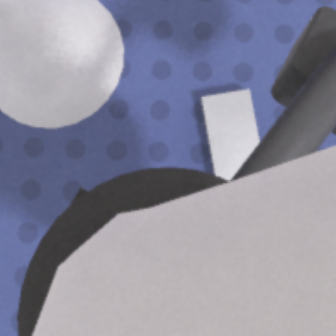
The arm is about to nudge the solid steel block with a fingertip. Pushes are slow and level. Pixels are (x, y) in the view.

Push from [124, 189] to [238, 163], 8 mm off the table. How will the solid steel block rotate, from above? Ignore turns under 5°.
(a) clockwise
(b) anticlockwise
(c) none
b
